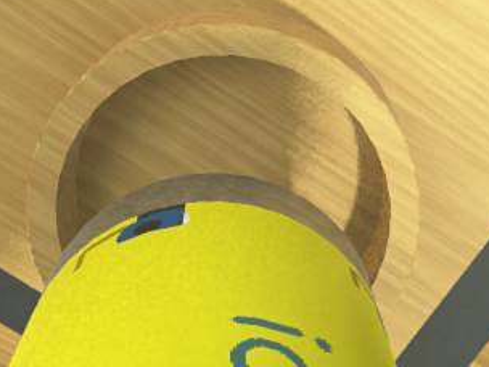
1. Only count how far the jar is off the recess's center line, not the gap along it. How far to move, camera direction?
8 mm toward the camera.
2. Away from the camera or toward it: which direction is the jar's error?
Away from the camera.
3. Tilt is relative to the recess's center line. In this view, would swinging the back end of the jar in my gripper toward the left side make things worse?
No
